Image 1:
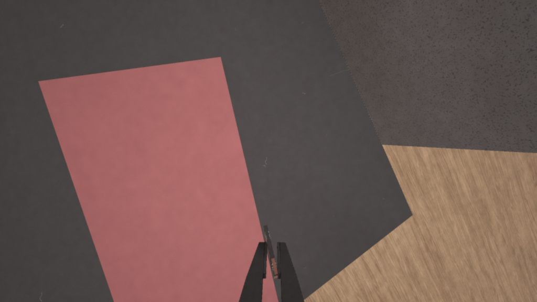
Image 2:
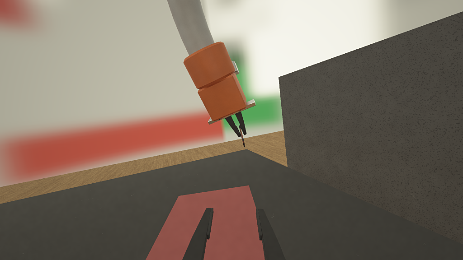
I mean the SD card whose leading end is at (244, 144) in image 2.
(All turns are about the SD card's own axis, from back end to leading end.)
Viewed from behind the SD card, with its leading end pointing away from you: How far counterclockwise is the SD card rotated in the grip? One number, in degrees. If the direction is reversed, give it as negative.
15
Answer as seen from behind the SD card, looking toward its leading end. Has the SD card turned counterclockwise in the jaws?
yes
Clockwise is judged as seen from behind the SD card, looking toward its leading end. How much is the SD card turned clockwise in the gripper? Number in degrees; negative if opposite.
-15
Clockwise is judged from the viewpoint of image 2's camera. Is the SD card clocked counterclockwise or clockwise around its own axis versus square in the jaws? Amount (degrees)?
clockwise, 15°
